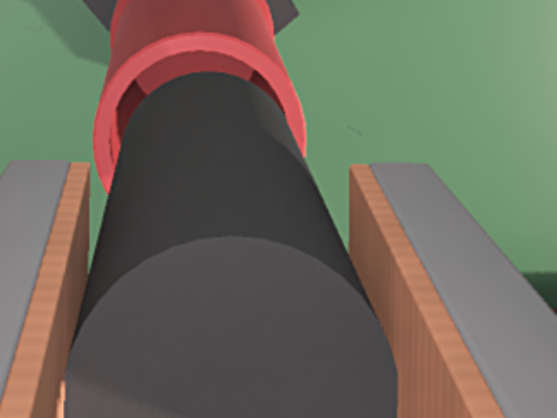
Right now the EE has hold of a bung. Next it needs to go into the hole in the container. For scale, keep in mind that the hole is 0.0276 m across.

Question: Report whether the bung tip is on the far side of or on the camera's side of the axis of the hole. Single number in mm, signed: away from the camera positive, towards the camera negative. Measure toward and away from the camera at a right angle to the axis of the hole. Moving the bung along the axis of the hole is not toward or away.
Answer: -0.7
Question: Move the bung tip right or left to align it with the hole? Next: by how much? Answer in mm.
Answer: Left, 1.0 mm
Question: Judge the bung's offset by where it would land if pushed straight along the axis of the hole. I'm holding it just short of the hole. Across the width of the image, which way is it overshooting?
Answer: To the right.
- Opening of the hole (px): [199, 140]
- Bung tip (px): [207, 159]
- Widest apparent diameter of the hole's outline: 181 px
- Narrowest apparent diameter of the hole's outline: 178 px
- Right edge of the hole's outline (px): [289, 132]
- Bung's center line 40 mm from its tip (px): [228, 375]
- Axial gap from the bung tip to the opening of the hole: 7.9 mm
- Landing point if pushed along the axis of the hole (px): [205, 135]
